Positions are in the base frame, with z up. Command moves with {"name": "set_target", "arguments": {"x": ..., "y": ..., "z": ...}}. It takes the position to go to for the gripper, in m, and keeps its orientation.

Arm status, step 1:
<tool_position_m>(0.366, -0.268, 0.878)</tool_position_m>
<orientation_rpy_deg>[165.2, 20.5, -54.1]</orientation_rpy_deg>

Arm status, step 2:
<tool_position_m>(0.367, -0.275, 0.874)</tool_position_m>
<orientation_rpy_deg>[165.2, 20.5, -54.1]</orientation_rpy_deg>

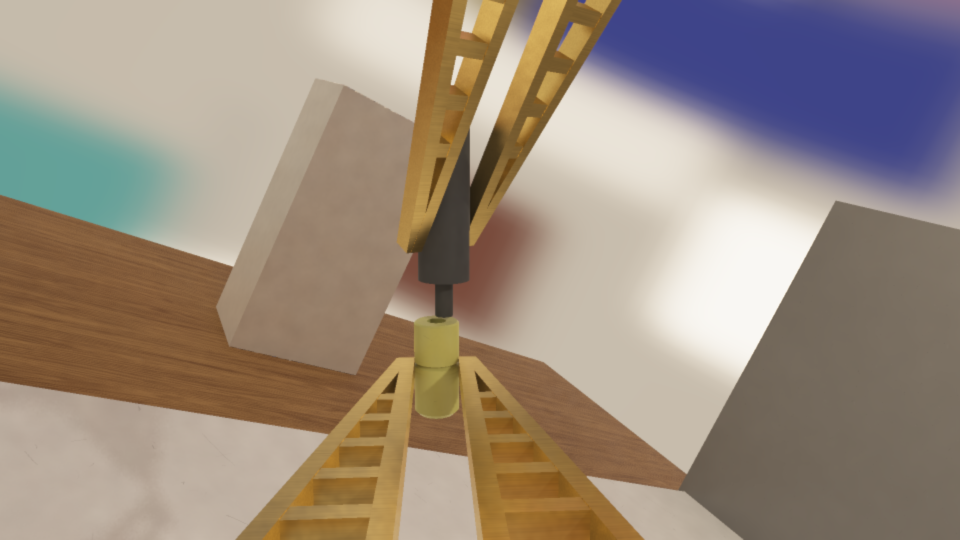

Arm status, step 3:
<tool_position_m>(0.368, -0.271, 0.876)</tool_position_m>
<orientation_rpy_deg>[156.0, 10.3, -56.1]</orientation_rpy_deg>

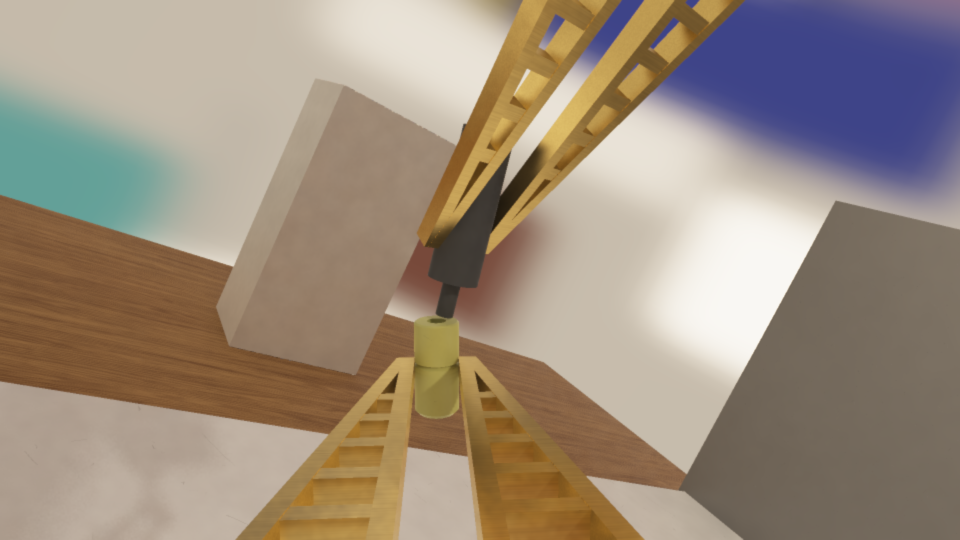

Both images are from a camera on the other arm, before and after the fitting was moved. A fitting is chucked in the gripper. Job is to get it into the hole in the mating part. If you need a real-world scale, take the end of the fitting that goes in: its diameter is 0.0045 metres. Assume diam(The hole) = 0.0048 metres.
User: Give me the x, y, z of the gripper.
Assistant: (0.368, -0.271, 0.876)
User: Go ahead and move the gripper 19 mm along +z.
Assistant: {"name": "set_target", "arguments": {"x": 0.368, "y": -0.271, "z": 0.895}}
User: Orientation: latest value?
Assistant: [156.0, 10.3, -56.1]
